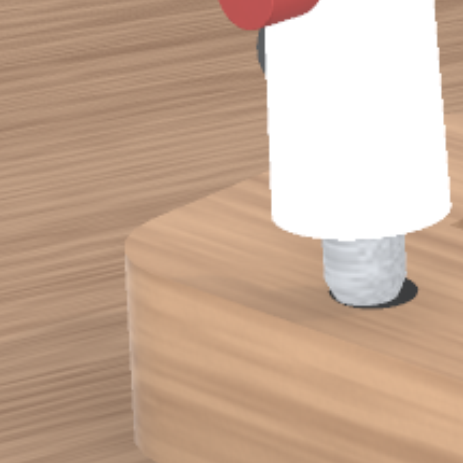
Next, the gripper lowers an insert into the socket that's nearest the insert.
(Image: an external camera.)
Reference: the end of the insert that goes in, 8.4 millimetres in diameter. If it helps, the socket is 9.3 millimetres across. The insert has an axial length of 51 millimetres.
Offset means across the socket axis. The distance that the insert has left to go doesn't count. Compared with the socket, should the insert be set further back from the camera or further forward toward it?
Further back

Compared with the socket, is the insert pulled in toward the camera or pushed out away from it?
Pulled in

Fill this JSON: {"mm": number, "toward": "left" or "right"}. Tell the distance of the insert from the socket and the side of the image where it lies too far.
{"mm": 1, "toward": "left"}

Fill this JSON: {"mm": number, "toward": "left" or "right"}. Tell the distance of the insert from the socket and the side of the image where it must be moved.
{"mm": 1, "toward": "right"}

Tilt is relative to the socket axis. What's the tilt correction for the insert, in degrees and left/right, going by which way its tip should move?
3° left

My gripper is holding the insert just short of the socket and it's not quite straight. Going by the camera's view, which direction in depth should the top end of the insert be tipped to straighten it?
Toward the camera

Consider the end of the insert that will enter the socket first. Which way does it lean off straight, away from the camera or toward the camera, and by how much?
Toward the camera, 4°

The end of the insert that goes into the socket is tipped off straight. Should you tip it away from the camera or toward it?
away
